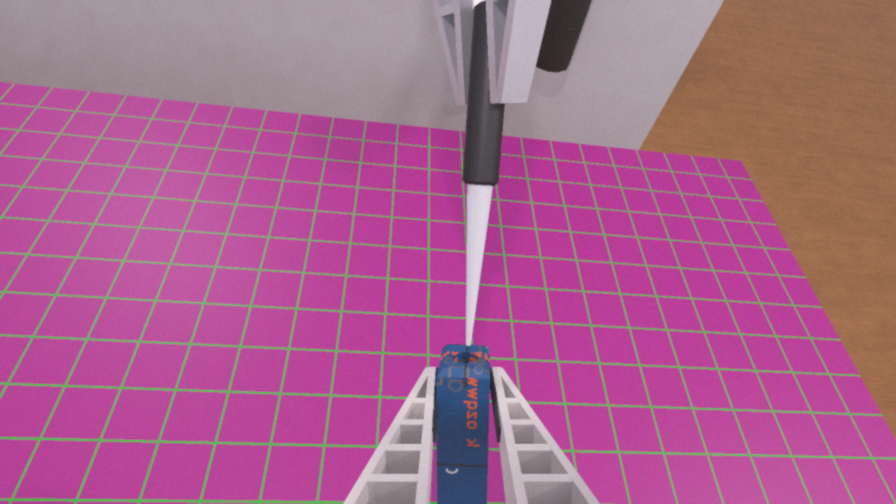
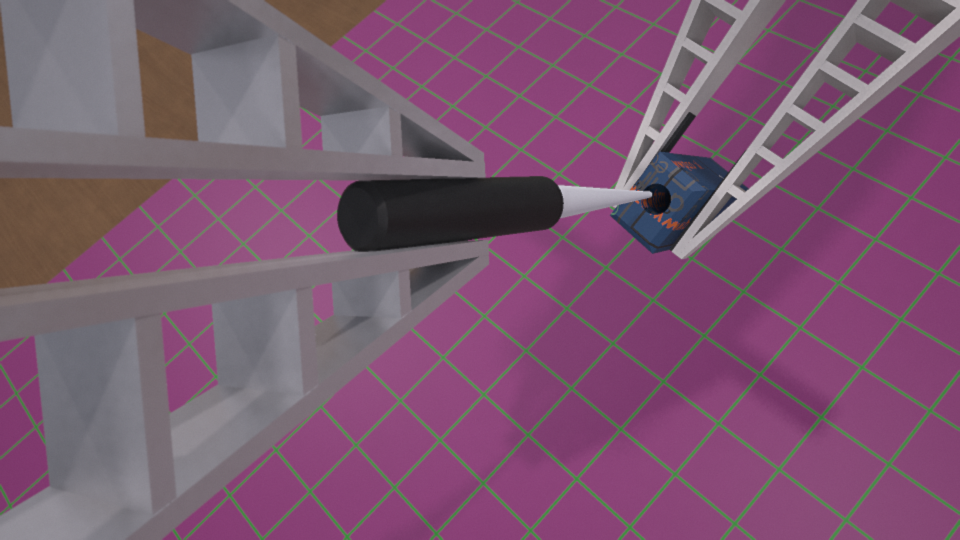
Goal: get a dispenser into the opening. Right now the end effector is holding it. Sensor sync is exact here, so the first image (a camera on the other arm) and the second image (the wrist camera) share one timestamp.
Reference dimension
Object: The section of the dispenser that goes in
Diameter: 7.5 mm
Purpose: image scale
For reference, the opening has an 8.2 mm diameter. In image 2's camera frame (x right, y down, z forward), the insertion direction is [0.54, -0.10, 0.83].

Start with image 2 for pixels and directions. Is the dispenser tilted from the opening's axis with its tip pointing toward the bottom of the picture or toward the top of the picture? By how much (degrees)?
up, 1.1°
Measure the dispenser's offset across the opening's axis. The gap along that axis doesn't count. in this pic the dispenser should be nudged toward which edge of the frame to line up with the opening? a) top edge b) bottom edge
b
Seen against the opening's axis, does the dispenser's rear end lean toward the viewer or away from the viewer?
away
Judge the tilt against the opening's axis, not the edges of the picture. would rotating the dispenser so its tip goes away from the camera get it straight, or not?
yes
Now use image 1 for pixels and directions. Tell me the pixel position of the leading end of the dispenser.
(468, 344)
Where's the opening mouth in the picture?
(465, 357)
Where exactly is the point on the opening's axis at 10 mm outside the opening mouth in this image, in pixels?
(465, 327)
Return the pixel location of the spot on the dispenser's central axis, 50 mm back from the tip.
(480, 183)
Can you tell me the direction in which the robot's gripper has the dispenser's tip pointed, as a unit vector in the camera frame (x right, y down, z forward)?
[-0.07, 0.99, 0.16]
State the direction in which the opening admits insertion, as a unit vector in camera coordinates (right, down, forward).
[-0.01, 0.97, 0.23]
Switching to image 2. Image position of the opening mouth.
(655, 199)
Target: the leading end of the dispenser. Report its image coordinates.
(649, 194)
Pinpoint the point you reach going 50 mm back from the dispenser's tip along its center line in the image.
(542, 203)
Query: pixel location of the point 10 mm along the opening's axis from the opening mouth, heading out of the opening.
(642, 199)
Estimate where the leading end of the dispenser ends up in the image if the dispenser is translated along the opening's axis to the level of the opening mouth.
(655, 194)
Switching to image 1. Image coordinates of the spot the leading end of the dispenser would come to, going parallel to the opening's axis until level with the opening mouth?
(467, 358)
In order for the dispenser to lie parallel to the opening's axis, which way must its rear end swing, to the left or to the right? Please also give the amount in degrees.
left, 3.3°
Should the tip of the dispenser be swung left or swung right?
It should be swung right.
